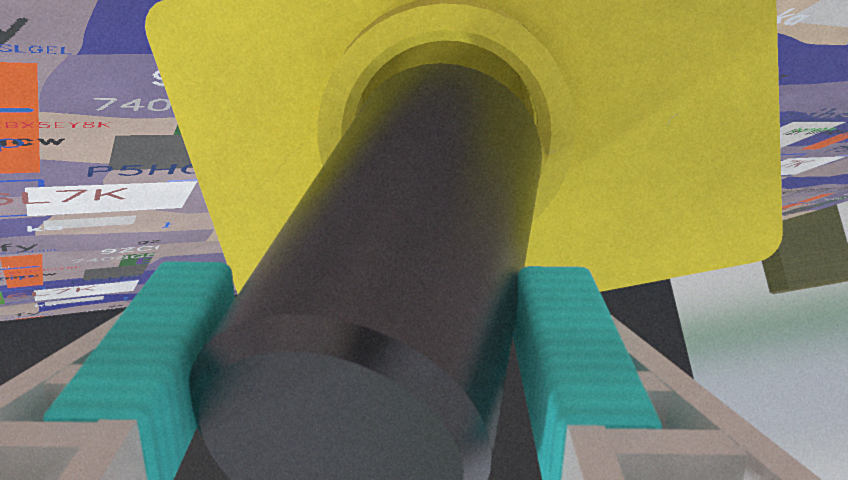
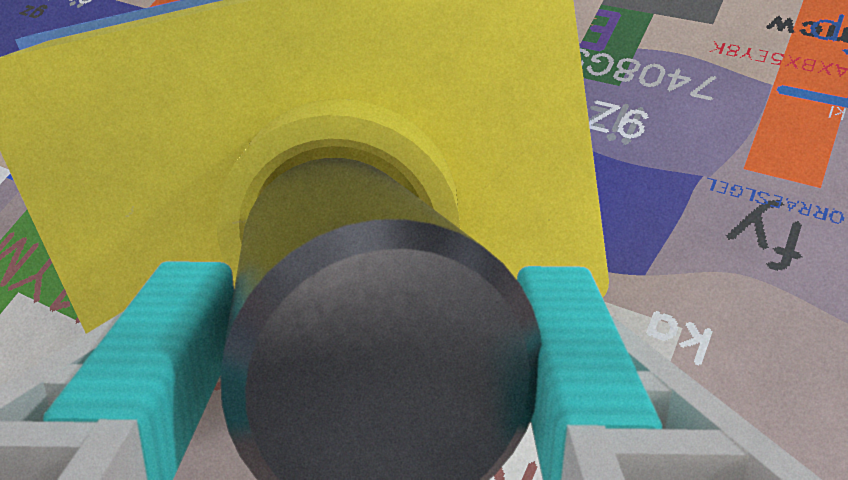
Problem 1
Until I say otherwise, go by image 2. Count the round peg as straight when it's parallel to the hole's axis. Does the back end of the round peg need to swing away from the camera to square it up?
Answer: Yes
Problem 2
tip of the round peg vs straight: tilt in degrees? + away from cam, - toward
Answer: +15°
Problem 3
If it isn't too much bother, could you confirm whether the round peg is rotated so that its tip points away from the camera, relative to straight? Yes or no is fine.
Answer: Yes
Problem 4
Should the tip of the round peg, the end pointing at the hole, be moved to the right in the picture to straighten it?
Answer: Yes
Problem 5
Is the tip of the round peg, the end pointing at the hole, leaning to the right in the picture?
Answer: No
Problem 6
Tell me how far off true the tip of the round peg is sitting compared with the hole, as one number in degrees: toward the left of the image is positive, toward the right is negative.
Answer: 8°
